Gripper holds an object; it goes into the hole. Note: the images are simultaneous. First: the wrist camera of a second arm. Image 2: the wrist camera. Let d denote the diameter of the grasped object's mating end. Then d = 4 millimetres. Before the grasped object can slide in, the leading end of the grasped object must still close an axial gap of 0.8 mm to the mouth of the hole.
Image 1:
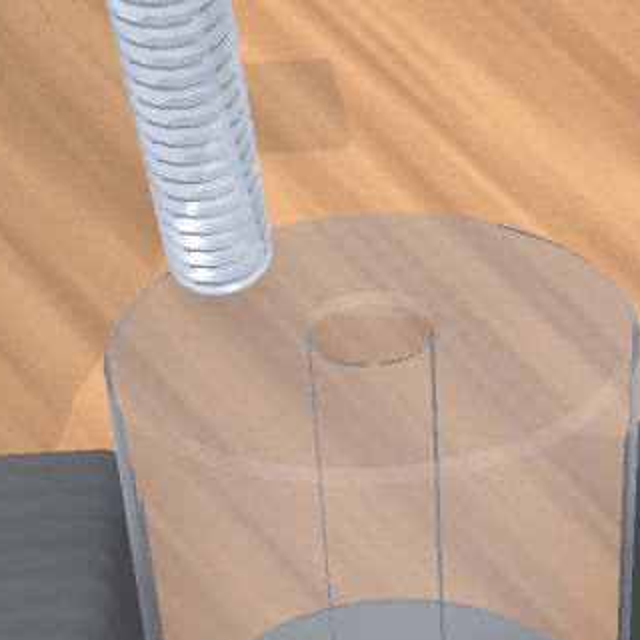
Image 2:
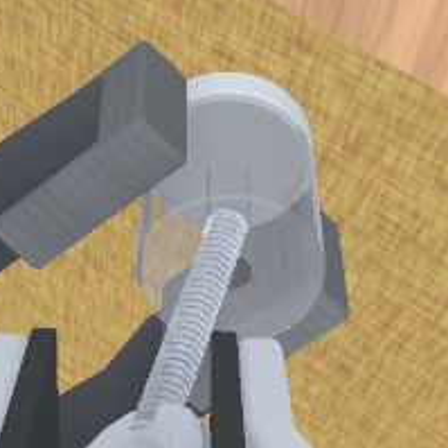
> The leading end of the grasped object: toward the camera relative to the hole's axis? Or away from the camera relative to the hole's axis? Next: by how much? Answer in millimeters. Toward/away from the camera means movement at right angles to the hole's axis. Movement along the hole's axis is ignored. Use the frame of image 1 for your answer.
Away, 4.7 mm

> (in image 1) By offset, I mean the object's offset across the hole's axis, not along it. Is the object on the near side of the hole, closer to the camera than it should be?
No

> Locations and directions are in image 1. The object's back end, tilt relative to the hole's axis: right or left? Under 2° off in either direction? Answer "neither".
Left

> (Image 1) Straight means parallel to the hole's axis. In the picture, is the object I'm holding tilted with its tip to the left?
No

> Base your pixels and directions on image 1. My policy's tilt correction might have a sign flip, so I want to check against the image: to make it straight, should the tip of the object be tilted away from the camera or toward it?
The tip should be tilted toward the camera.

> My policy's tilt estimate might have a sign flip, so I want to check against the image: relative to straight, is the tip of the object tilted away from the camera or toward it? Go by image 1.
The tip is tilted away from the camera.
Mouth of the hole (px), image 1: [370, 326]
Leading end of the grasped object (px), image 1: [221, 258]
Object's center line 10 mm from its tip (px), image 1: [178, 47]
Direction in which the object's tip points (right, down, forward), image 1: [0.09, 0.56, 0.83]
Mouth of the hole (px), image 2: [230, 273]
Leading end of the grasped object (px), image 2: [229, 222]
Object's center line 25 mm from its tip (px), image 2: [151, 434]
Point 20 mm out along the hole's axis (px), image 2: [234, 417]
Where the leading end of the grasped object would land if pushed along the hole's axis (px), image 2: [229, 217]
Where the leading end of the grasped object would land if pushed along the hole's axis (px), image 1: [223, 277]

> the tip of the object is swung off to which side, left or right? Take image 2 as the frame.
right
